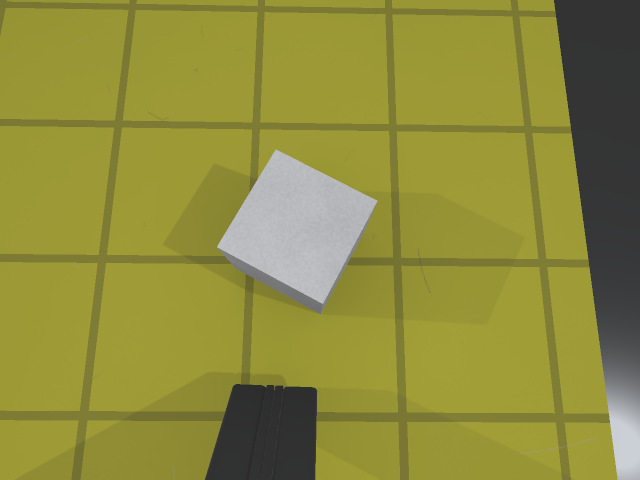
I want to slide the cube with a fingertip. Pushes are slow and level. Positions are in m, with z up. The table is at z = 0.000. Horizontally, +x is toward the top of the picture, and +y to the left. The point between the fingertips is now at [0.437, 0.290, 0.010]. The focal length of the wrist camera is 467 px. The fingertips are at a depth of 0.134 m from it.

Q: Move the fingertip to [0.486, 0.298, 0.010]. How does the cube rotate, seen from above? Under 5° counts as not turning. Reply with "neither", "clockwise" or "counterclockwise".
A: clockwise
